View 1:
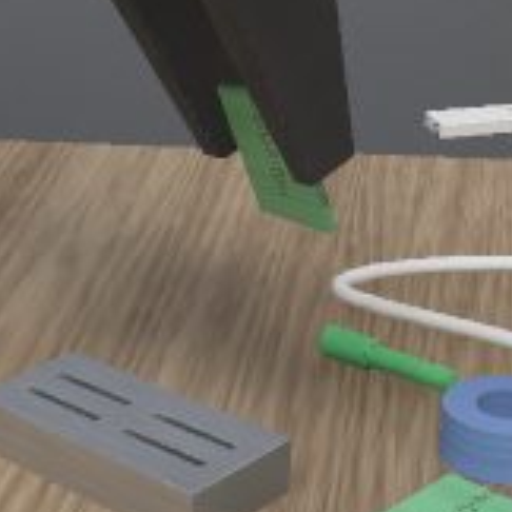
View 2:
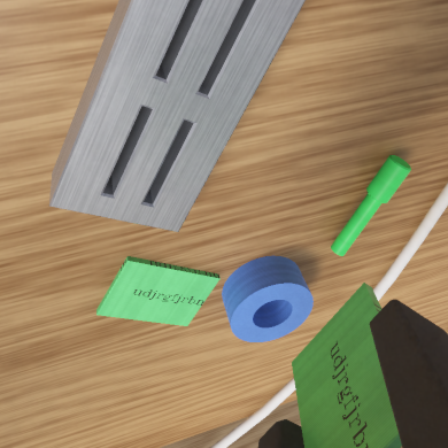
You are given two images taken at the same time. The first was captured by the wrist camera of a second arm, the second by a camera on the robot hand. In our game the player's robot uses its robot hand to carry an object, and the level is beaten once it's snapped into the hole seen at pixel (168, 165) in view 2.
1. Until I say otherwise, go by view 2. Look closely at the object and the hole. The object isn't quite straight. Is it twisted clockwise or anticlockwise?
clockwise
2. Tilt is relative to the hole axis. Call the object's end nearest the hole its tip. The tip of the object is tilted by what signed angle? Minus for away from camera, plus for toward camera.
-18°
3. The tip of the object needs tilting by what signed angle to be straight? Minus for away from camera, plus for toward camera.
+18°
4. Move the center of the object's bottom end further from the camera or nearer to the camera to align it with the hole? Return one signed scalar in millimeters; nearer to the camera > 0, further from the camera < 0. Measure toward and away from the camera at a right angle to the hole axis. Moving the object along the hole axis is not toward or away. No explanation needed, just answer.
24.3
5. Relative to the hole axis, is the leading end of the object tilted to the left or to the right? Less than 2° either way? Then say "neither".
right
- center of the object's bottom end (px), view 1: [298, 220]
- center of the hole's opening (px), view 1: [192, 428]
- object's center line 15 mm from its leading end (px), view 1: [279, 162]
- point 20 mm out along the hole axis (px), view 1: [191, 347]
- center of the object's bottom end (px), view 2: [330, 325]
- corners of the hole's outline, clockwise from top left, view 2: [184, 120], [194, 124], [153, 205], [143, 203]
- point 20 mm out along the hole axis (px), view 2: [181, 219]
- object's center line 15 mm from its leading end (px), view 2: [346, 379]
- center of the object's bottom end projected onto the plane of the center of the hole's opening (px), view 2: [271, 205]
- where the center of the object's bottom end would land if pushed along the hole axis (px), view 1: [295, 384]
